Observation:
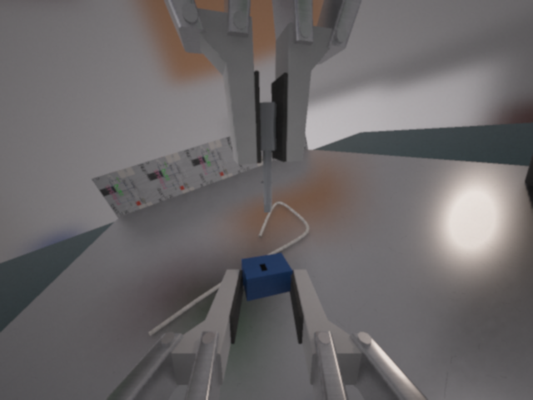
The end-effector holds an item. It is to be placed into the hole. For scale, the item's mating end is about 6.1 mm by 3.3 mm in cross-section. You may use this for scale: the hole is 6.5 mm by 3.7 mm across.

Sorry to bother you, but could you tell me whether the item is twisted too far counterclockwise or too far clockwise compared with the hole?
Clockwise
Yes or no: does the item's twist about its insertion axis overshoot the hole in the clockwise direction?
Yes
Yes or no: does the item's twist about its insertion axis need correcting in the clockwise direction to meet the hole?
No
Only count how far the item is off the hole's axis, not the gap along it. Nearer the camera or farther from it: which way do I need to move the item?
Farther from it.
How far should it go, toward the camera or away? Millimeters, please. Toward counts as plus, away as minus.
-2 mm
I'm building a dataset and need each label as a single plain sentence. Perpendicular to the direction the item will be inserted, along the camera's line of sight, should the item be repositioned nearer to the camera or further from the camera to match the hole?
It should be repositioned further from the camera.
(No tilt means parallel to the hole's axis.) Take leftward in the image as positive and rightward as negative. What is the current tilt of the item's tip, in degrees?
-2°
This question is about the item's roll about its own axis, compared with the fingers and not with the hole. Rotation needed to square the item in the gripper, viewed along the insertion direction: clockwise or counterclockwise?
Counterclockwise
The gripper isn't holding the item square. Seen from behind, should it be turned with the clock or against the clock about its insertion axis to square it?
It should be turned against the clock.
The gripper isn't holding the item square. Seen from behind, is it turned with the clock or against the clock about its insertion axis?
It's turned with the clock.
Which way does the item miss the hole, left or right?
right
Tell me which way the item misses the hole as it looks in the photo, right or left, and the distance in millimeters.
Right, 2 millimeters
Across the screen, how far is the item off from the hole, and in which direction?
2 mm to the right
